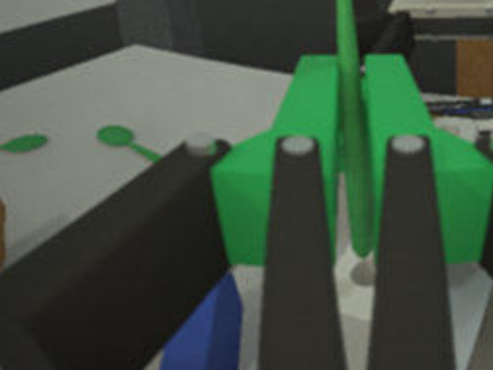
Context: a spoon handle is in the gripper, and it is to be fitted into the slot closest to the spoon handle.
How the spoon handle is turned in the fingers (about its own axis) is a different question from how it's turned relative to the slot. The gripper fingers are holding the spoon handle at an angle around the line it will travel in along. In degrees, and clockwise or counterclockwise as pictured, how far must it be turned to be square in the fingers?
25 degrees, counterclockwise
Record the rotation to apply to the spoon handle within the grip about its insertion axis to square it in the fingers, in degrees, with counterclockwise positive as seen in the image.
+25°
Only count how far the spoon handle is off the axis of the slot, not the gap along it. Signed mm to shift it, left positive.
-1 mm
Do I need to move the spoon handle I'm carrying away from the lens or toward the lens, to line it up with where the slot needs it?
I need to move it away from the lens.
